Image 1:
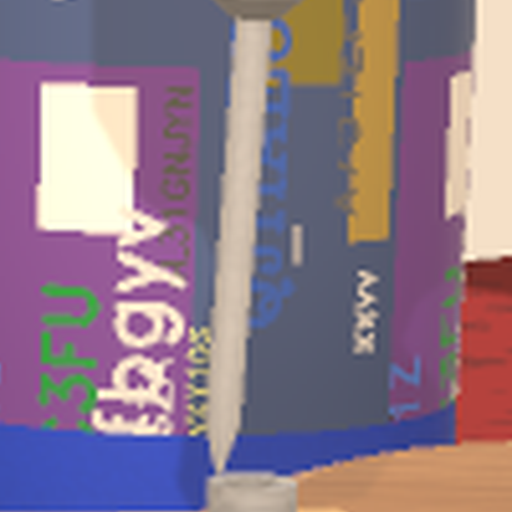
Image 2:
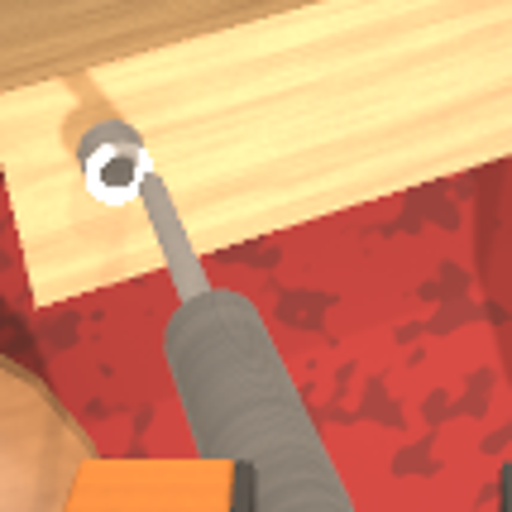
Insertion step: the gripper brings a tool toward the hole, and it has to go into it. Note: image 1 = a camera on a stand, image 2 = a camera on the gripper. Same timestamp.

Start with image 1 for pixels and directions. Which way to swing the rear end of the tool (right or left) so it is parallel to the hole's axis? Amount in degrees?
left, 2 degrees
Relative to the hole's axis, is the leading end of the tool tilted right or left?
left
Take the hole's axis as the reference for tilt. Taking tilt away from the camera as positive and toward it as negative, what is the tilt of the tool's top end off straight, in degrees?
-5°
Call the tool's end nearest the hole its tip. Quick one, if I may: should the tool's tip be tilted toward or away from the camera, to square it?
Toward
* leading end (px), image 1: [218, 474]
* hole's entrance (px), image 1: [253, 481]
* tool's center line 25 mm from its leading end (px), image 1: [247, 99]
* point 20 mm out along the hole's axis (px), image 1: [264, 178]
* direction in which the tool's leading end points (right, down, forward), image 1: [-0.04, 0.93, 0.37]
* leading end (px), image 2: [145, 171]
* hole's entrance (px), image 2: [118, 172]
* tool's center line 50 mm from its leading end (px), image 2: [271, 478]
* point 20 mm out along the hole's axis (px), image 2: [162, 288]
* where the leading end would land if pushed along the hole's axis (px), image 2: [144, 169]
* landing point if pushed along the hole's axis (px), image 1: [218, 480]
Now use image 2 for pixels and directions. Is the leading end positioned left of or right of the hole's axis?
right
